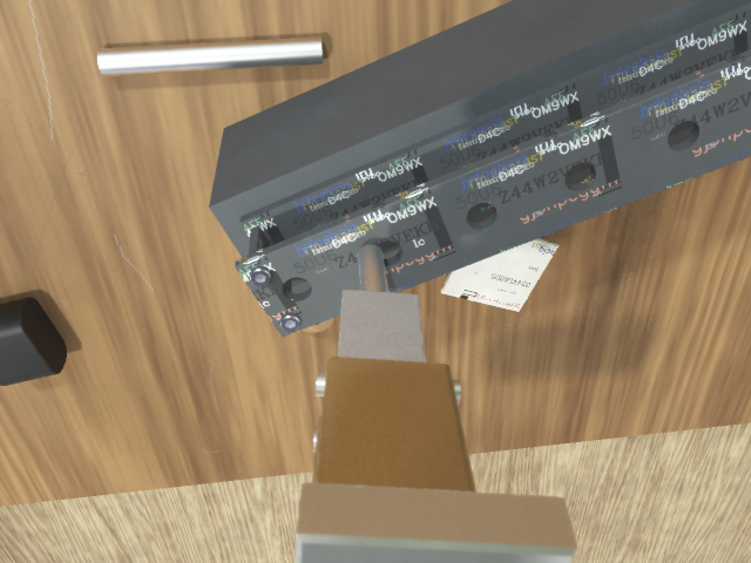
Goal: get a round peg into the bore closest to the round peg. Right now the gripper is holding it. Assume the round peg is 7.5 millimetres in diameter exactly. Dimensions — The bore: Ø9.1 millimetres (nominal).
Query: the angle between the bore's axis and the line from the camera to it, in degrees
34.6
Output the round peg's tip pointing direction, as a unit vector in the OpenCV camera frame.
[-0.09, -0.64, 0.77]
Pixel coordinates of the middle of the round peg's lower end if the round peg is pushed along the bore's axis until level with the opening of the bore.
(369, 249)
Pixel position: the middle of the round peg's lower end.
(370, 254)
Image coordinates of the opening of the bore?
(387, 253)
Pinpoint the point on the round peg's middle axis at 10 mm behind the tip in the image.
(373, 276)
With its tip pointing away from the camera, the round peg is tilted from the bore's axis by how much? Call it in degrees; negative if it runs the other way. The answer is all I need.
-3.1
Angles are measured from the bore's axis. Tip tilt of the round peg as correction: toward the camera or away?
As correction, the tip should be tilted 3.1° away from the camera.
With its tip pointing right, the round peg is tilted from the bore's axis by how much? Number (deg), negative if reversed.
1.6
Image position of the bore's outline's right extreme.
(402, 250)
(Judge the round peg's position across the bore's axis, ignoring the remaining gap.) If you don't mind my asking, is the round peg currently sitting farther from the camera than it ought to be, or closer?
closer
